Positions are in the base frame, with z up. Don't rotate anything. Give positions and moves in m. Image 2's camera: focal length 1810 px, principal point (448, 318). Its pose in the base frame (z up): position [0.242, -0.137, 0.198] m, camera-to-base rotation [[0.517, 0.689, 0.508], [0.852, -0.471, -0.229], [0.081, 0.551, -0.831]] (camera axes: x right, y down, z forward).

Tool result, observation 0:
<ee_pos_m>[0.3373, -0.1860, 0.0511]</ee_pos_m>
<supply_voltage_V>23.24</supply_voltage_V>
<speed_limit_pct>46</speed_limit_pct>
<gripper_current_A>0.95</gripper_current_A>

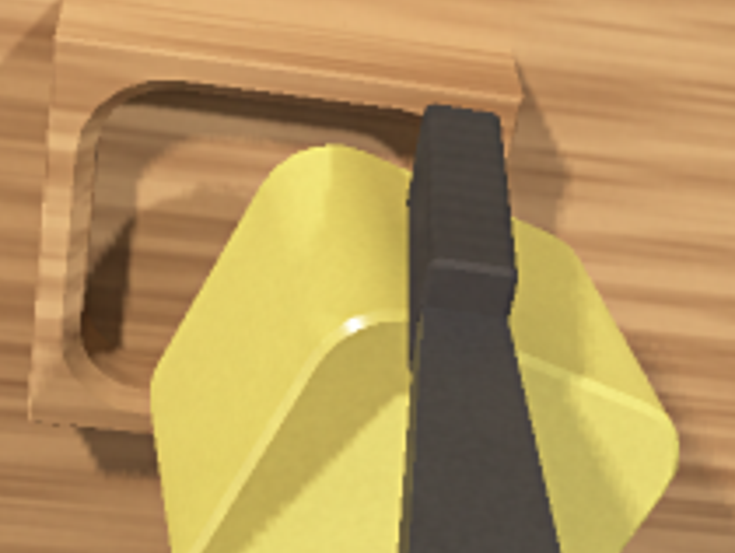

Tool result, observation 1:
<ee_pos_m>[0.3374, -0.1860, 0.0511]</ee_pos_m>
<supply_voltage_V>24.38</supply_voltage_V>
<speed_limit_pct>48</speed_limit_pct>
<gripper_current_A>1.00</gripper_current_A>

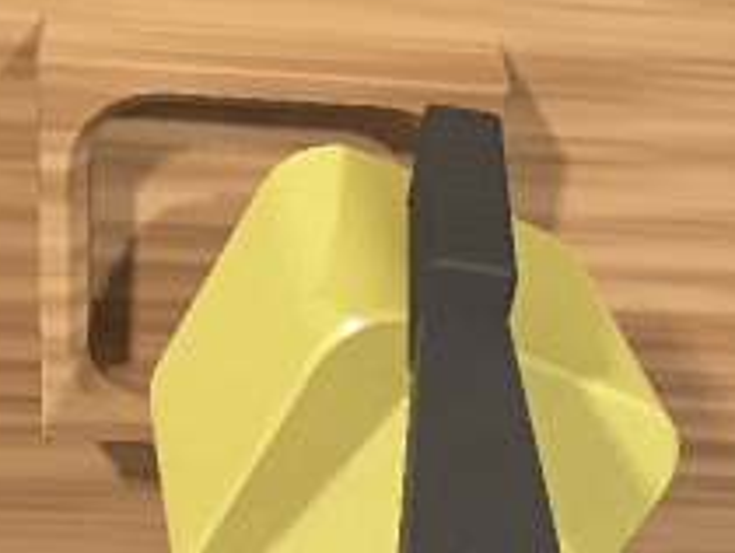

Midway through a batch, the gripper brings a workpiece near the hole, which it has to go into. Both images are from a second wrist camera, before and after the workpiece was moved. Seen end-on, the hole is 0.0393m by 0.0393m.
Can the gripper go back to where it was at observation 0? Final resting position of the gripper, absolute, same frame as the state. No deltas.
[0.3373, -0.1860, 0.0511]
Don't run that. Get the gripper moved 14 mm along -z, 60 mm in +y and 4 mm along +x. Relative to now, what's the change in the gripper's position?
[0.0040, 0.0600, -0.0140]
